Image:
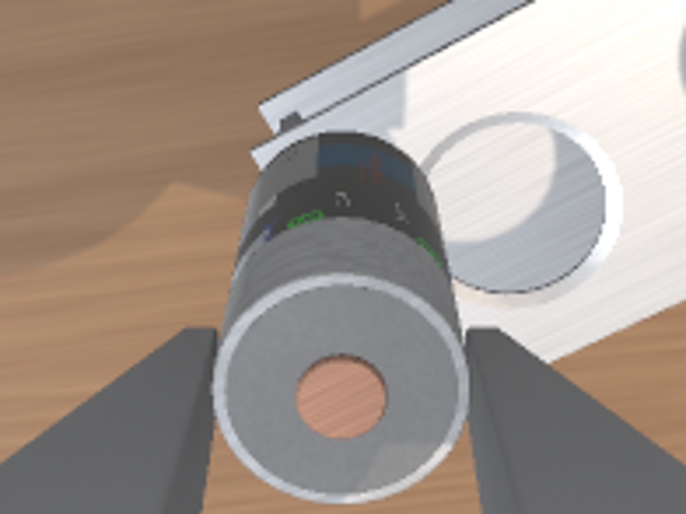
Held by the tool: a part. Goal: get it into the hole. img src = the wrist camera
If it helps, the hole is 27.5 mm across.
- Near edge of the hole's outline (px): (503, 126)
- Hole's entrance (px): (513, 214)
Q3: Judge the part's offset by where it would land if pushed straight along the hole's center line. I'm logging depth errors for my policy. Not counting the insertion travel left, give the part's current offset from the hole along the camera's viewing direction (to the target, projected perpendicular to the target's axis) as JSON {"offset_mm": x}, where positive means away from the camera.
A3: {"offset_mm": -8.5}
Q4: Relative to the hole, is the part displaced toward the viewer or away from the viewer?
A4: Toward the viewer
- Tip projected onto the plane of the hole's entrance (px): (341, 184)
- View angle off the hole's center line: 25°
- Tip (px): (341, 222)
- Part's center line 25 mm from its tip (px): (341, 295)
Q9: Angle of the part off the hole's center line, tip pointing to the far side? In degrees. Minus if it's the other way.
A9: +5
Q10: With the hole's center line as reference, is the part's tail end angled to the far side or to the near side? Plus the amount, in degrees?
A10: 5° to the near side
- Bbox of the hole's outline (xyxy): [419, 126, 608, 296]
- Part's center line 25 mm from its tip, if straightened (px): (341, 311)
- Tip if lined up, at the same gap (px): (524, 253)
